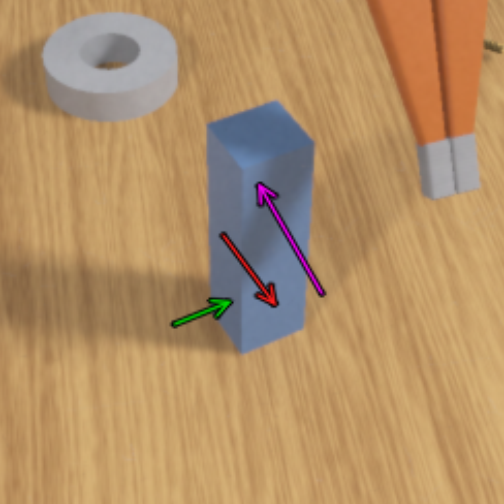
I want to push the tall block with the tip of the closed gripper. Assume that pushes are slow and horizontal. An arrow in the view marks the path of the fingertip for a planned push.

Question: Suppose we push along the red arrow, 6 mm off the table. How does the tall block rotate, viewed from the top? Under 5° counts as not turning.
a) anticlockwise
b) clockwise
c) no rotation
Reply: b
